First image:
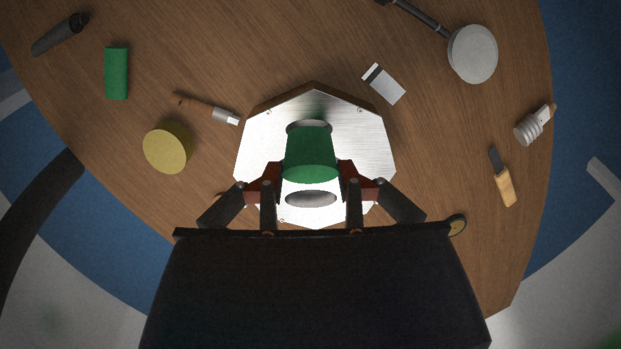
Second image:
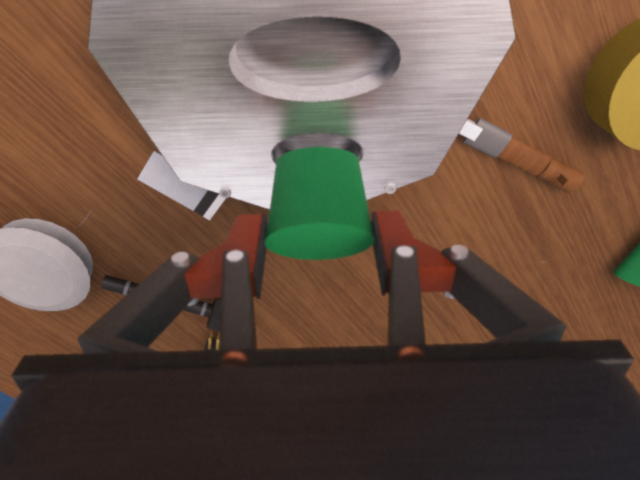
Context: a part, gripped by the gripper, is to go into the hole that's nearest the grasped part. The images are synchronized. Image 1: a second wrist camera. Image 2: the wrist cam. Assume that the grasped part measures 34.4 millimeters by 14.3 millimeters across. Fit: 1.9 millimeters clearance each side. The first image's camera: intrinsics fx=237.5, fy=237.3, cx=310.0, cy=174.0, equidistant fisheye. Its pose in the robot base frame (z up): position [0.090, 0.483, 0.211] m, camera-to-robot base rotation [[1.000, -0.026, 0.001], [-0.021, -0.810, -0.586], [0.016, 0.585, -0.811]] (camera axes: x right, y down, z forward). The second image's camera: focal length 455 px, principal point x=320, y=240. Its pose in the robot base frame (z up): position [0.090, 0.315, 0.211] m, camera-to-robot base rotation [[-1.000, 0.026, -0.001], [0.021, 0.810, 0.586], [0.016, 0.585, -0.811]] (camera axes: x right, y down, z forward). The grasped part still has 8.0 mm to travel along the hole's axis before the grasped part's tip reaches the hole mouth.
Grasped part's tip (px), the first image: x=309, y=133
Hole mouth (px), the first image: x=309, y=129
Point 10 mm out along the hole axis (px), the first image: x=309, y=135
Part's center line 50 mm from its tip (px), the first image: x=310, y=169
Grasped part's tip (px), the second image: x=317, y=162
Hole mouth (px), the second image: x=317, y=154
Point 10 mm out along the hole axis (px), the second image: x=317, y=164
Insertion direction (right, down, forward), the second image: [-0.02, -0.59, 0.81]
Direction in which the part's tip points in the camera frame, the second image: [-0.02, -0.59, 0.81]
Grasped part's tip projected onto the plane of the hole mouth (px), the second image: x=317, y=154
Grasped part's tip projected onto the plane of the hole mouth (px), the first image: x=309, y=129
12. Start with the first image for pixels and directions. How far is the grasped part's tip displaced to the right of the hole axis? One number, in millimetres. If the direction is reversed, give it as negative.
0.0
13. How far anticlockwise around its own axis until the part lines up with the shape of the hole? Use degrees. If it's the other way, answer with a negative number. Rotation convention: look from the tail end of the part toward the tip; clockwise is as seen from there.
0
